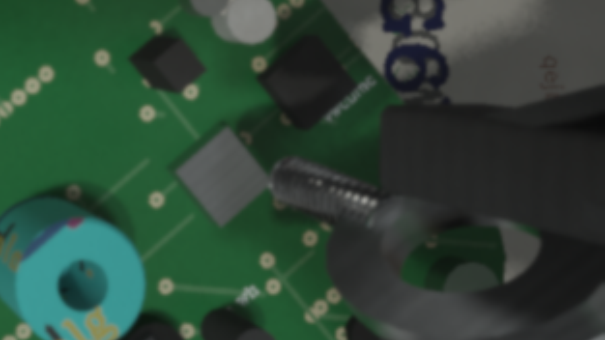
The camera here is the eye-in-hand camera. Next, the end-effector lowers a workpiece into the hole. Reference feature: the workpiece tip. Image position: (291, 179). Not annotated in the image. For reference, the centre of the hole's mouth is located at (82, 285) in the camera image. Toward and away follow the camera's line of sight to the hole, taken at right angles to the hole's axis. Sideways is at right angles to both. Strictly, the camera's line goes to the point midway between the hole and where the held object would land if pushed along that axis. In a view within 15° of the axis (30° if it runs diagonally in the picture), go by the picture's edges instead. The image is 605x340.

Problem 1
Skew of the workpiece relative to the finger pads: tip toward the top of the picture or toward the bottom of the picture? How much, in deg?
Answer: Up, 6°
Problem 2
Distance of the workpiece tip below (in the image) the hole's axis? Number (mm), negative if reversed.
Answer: -19
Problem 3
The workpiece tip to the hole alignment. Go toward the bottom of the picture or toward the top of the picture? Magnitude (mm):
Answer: Down, 19 mm
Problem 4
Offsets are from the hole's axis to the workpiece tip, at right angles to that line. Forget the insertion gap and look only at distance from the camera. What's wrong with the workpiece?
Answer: Too far from the camera.
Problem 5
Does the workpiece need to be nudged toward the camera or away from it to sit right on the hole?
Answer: Toward it
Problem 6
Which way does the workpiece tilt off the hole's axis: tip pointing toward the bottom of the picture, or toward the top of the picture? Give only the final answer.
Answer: Up
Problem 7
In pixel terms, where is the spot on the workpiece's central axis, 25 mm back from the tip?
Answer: (582, 309)
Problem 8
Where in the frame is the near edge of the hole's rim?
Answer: (59, 274)
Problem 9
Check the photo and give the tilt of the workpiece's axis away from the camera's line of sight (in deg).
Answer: 42°
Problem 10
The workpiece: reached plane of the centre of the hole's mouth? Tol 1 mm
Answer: No
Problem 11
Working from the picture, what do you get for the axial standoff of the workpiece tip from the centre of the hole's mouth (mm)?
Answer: 4 mm
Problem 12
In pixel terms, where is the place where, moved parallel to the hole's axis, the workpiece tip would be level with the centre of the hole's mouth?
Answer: (257, 169)
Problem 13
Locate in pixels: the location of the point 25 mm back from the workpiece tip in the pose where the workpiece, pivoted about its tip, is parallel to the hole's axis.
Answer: (586, 269)
